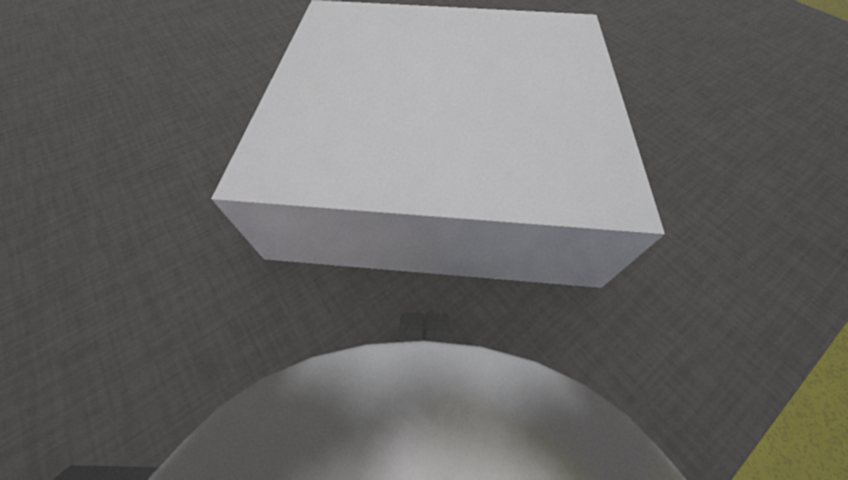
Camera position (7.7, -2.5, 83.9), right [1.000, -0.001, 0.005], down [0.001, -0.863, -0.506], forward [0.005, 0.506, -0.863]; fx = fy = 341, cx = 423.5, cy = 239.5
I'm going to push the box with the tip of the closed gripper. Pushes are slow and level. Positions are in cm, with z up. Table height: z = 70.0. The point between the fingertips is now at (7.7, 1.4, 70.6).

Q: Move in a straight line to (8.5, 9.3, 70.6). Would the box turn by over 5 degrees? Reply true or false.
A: false
